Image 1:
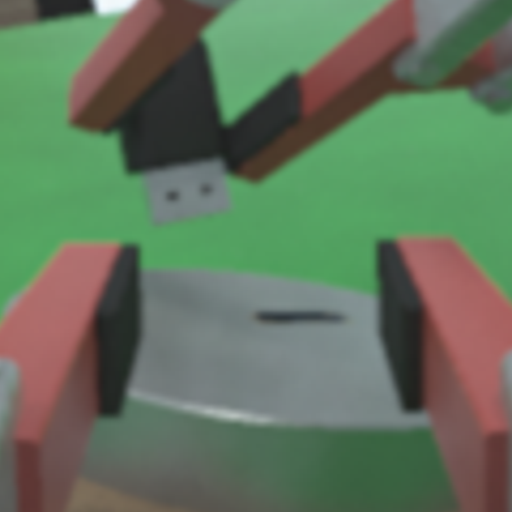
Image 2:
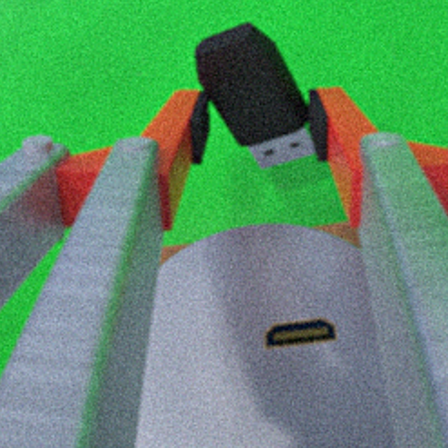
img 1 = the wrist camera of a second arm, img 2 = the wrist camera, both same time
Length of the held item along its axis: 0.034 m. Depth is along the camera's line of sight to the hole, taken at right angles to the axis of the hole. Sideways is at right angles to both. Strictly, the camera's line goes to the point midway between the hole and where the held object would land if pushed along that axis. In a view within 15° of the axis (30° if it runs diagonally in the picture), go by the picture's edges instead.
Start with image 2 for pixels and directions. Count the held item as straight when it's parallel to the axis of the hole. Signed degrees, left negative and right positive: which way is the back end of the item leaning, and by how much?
-5°
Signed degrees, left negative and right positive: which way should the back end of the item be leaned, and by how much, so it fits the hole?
+5°
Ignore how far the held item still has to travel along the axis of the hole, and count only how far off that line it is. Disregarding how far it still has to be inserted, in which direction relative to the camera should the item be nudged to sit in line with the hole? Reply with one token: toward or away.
toward
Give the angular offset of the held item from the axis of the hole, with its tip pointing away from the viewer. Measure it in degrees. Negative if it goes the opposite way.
-21
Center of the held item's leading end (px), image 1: (189, 219)
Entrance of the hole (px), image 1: (299, 317)
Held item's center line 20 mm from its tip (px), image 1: (165, 101)
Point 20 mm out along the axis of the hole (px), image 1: (318, 175)
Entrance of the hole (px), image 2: (299, 332)
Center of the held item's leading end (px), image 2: (290, 155)
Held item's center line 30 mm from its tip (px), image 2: (231, 52)
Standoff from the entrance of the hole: 4.6 mm
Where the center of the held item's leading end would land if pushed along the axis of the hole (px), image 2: (293, 165)
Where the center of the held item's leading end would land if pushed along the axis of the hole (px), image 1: (186, 246)
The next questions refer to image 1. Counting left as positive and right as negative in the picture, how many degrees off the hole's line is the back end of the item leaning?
19°
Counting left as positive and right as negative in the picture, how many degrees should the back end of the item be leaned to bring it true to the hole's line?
-19°
